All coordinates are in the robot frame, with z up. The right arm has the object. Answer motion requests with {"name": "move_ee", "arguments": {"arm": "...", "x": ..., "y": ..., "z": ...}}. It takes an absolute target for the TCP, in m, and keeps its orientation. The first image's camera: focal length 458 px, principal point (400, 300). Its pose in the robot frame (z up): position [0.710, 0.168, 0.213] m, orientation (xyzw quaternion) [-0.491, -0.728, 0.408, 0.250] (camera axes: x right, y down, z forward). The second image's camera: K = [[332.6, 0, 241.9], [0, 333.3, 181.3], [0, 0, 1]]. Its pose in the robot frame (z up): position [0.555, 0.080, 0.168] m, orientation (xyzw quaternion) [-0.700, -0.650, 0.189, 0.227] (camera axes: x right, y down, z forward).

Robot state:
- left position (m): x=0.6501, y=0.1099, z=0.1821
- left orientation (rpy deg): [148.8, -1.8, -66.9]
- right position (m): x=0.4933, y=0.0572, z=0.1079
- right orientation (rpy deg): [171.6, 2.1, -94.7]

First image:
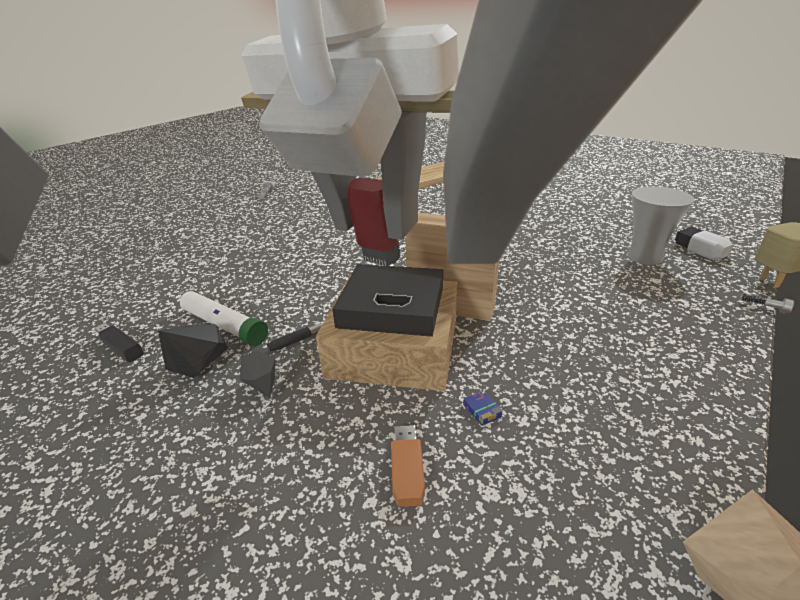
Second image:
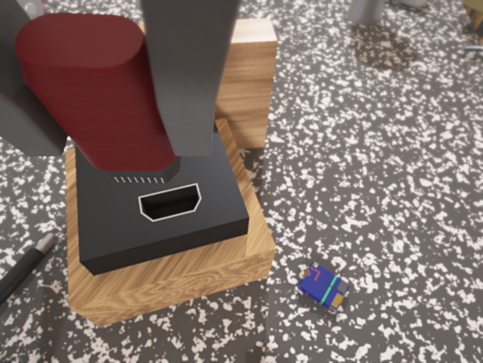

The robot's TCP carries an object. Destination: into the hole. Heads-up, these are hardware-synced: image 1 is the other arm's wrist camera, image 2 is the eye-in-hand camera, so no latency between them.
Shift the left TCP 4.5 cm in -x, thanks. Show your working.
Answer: Now at x=0.6501, y=0.1099, z=0.1821
Move by x=-0.0450, y=0.0000, z=0.0000
x: 0.6501 - 0.0450 = 0.6051
y: 0.1099 + 0.0000 = 0.1099
z: 0.1821 + 0.0000 = 0.1821
Final answer: {"name": "move_ee", "arguments": {"arm": "left", "x": 0.6051, "y": 0.1099, "z": 0.1821}}
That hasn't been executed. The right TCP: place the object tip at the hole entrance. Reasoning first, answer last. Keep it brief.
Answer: Now at x=0.4933, y=0.0572, z=0.1079
Move by x=-0.0066, y=0.0034, z=-0.0331
x: 0.4933 - 0.0066 = 0.4867
y: 0.0572 + 0.0034 = 0.0606
z: 0.1079 - 0.0331 = 0.0748
Final answer: {"name": "move_ee", "arguments": {"arm": "right", "x": 0.4867, "y": 0.0606, "z": 0.0748}}
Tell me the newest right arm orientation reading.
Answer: [171.6, 2.1, -94.7]
